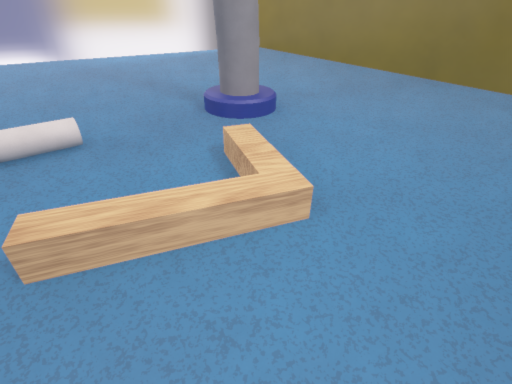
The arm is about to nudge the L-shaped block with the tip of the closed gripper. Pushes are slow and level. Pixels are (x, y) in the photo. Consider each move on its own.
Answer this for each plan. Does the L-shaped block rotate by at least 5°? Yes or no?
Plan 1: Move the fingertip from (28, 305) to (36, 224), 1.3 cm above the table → Yes
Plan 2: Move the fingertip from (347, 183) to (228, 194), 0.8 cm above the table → No
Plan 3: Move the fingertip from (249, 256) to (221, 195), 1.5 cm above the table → No
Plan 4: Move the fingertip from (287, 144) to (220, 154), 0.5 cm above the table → Yes
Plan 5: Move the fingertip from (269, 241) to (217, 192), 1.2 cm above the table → No
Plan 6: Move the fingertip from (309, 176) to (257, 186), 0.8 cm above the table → No
